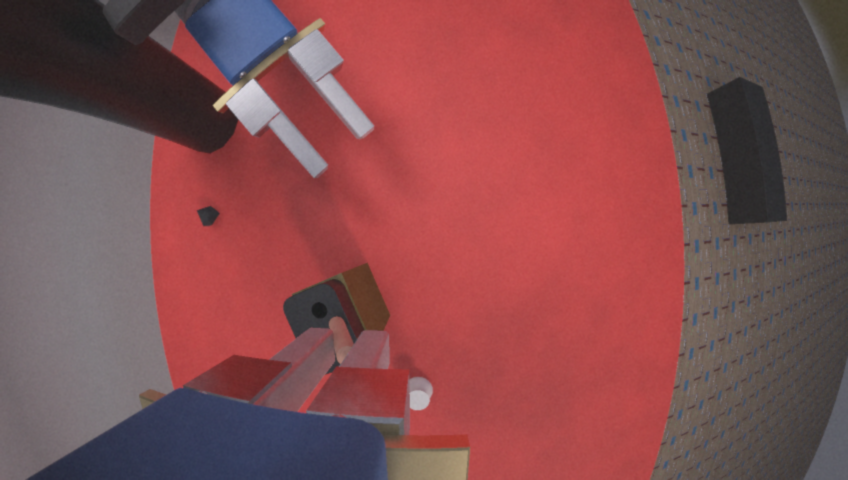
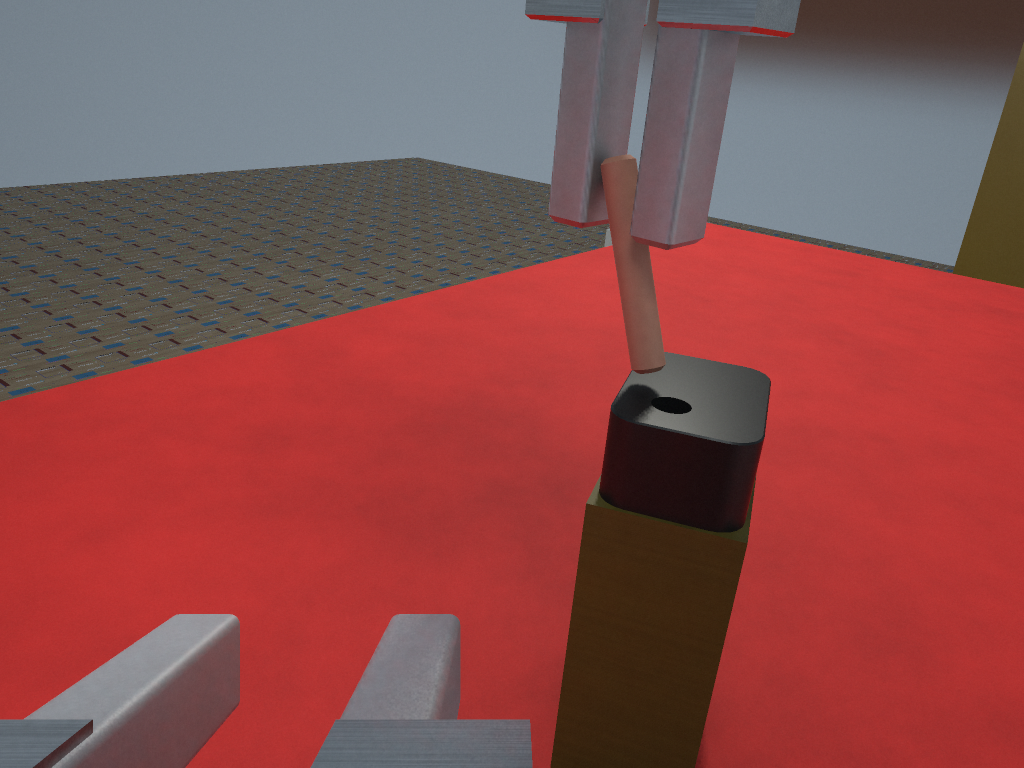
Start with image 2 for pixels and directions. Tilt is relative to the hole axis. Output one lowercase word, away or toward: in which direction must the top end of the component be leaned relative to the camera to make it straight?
toward
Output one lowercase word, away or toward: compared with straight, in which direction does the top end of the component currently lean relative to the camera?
away
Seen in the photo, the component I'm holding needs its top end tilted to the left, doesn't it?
No
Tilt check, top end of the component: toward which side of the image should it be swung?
Right
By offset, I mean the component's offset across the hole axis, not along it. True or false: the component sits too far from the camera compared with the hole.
True
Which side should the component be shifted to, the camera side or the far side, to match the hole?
The camera side, 10.9 mm.
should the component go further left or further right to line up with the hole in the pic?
further right
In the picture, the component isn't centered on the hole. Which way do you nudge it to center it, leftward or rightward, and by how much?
Rightward, 6.7 mm
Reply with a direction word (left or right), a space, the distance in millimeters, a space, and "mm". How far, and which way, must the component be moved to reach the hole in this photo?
right 6.7 mm
